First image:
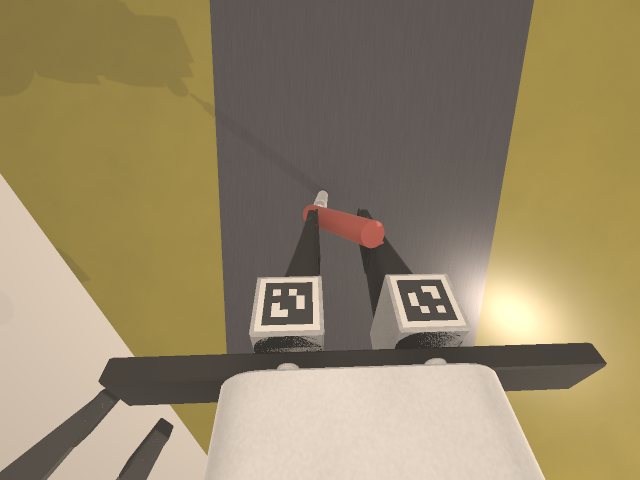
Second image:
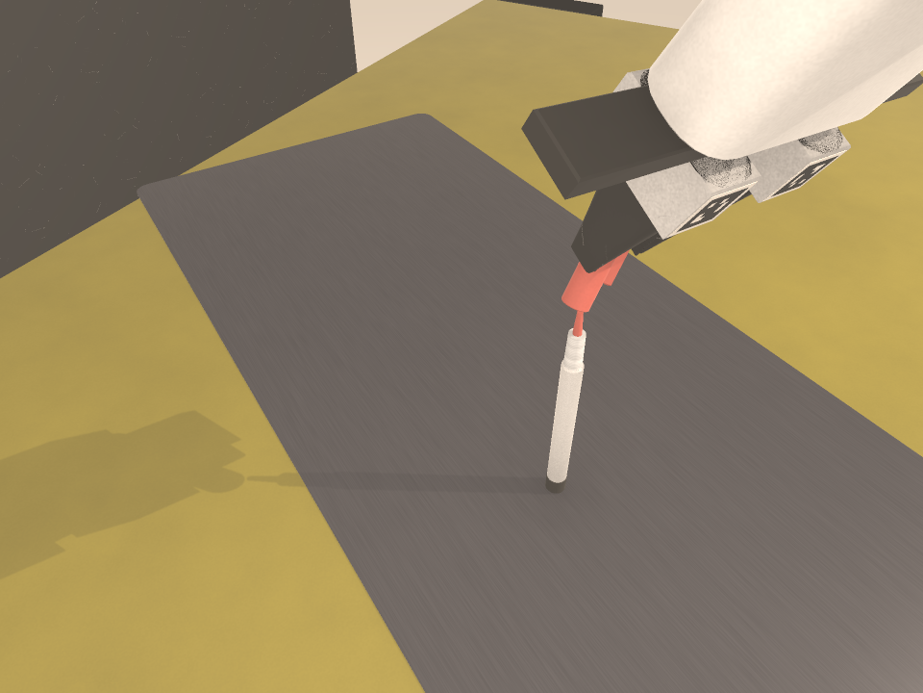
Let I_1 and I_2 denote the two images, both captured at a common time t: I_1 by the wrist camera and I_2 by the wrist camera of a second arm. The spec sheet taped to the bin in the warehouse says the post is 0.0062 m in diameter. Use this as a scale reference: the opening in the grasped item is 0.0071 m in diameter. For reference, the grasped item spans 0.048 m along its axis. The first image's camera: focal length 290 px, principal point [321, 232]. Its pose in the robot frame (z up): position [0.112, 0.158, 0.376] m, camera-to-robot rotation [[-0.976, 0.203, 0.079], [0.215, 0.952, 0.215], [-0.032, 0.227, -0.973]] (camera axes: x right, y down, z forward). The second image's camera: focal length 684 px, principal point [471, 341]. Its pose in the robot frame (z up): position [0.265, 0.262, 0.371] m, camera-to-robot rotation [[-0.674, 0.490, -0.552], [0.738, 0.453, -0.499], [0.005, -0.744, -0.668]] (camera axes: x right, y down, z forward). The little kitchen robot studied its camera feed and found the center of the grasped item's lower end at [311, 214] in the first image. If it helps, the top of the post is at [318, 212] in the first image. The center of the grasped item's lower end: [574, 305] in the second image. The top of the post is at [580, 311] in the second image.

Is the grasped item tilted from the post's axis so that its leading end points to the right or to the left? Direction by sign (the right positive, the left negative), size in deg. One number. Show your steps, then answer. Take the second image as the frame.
Leading end at [574, 305]
10 mm back along its center line: [589, 275]
If it were straight, that would be at [578, 278]
The difference has a component of 10.7 px to the right
At about 3.46 px/mm, that's 10.7 / 3.46 = 3.1 mm
Its back end leans asin(3.1 / 10) = 18° that way, so its leading end points to the left
Answer: -18

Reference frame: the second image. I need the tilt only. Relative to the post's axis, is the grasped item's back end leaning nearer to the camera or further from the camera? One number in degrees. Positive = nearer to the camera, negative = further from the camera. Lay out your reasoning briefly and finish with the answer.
If it were straight, the grasped item would be seen about 52° from end-on
It's seen about 74° from end-on
Its back end leans 74 - 52 = 22° further from the camera, so its leading end points nearer to the camera
Answer: -22

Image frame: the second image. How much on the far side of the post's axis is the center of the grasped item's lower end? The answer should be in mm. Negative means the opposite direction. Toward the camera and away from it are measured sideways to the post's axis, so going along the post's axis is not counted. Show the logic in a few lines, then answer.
Leading end at [574, 305], post at [580, 311]
Gap along the axis ≈ 4.1 mm
Pushed straight on, it lands at [573, 315]
Its miss has a component of 4.7 px nearer to the camera
Scale that way ≈ 2.07 px/mm
Offset = 4.7 / 2.07 = 2.3 mm
Answer: -2.3

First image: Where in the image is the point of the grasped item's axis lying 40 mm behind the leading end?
[358, 229]

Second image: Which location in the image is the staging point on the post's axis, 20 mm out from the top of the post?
[588, 257]

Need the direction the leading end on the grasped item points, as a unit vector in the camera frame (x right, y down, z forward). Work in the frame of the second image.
[-0.38, 0.84, 0.38]

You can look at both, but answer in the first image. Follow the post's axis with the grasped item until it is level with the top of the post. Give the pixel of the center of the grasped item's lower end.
[312, 212]
